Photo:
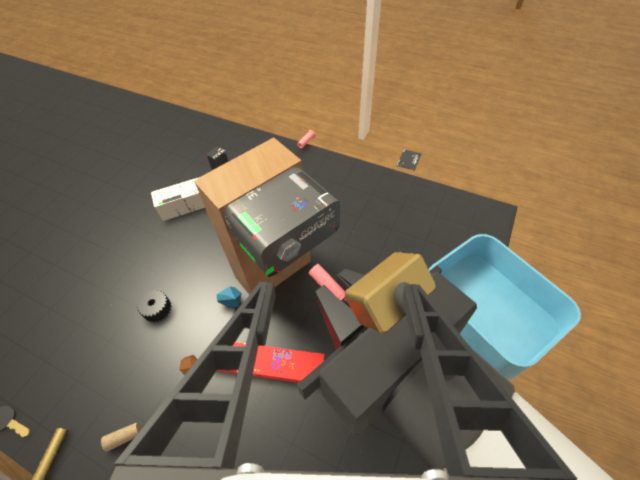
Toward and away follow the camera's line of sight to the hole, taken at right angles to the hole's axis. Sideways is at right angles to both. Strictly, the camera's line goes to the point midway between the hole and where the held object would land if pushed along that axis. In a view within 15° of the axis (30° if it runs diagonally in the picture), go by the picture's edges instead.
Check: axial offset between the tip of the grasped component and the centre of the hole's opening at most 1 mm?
No
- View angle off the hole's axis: 61 degrees
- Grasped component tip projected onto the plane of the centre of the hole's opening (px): (295, 250)
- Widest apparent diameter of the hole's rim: 14 px
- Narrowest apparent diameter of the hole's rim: 7 px
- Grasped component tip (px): (313, 268)

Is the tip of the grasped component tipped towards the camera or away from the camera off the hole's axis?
Towards
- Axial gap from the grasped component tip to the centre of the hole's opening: 23 mm
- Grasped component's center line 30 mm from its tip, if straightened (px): (338, 294)
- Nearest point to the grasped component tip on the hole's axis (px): (309, 270)
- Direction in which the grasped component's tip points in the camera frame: [-0.69, -0.70, 0.18]
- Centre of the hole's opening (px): (291, 252)

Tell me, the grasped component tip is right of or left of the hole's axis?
Right

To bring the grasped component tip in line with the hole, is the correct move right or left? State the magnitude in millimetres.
Left, 4 mm
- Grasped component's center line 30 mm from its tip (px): (340, 296)
